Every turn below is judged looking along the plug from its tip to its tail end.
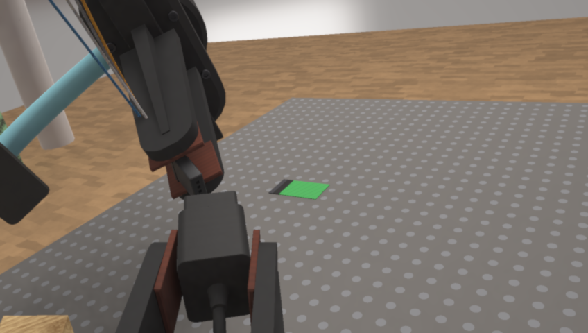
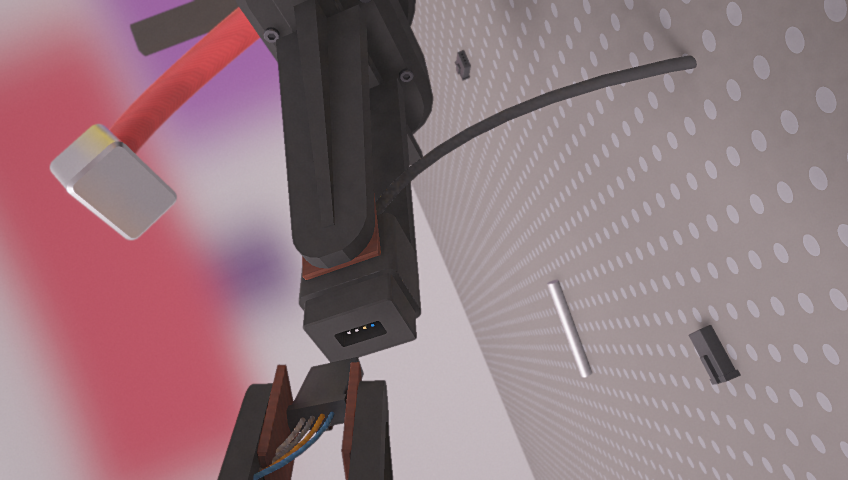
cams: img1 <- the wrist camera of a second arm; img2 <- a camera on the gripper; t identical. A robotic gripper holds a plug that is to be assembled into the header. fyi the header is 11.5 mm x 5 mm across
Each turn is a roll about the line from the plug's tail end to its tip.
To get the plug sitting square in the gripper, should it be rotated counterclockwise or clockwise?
Counterclockwise
